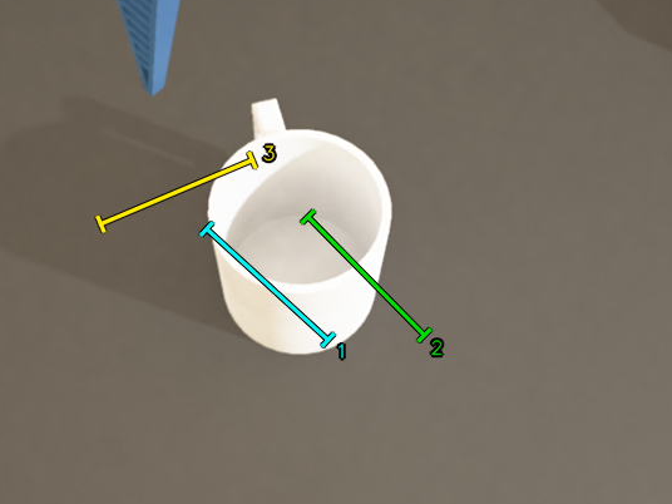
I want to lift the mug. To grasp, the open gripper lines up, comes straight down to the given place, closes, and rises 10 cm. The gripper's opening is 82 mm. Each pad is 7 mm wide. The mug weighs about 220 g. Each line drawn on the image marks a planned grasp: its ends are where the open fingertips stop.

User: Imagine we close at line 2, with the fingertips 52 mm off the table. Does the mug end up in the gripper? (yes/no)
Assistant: yes
